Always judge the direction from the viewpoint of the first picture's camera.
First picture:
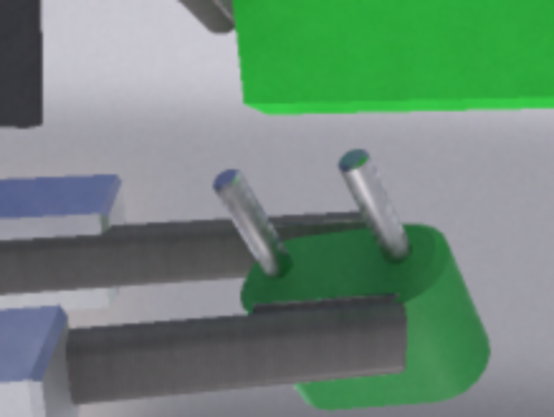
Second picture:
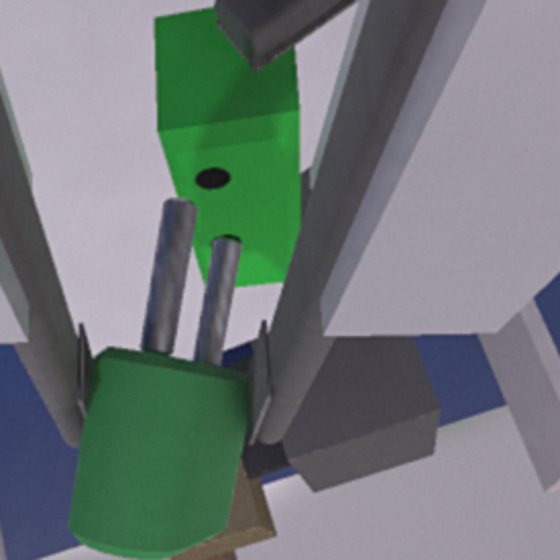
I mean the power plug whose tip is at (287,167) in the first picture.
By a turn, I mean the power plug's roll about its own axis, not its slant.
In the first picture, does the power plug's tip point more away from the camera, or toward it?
toward

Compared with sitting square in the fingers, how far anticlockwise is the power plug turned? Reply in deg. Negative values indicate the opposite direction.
-23.1
